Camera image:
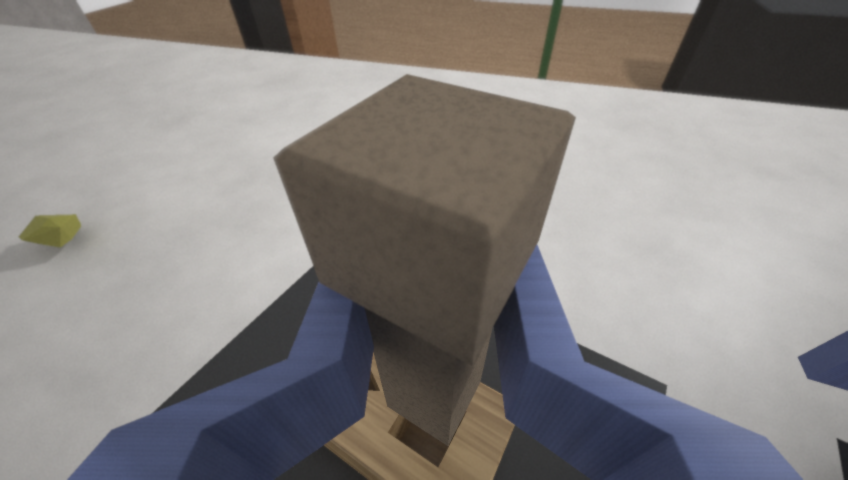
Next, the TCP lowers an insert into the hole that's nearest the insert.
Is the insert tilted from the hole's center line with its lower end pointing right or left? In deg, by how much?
0 degrees

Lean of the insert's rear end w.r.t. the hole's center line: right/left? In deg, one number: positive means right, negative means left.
0

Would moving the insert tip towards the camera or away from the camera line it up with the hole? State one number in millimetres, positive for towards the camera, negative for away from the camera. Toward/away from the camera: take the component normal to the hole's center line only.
-1.3

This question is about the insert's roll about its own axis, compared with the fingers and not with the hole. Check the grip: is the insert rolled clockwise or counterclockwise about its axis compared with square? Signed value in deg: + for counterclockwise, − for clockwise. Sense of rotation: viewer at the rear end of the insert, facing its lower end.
-30
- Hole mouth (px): (427, 421)
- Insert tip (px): (434, 394)
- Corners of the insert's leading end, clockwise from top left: (423, 350), (480, 382), (448, 446), (387, 406)
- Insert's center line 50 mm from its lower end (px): (435, 277)
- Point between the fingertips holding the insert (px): (435, 275)
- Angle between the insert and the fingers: 90 degrees
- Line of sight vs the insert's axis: 21 degrees
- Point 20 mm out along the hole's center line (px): (427, 397)
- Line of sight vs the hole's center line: 18 degrees
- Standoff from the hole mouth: 25.7 mm
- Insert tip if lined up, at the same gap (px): (426, 389)
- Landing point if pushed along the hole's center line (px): (434, 425)
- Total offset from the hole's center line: 2.5 mm
